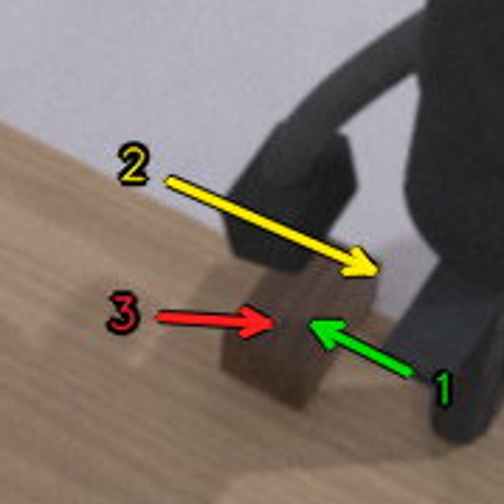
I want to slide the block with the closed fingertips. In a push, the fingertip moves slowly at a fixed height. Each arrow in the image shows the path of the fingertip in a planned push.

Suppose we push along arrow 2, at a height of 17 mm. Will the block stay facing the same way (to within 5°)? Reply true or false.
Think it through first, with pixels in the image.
The push goes from (170, 181) to (371, 269).
In the image, it goes mostly right.
The center of mass is at (301, 316). Projected to the push's height, it's at (302, 306).
The push's line passes above the center of mass.
Pushing right, above the center of mass, turns it clockwise.
Answer: false
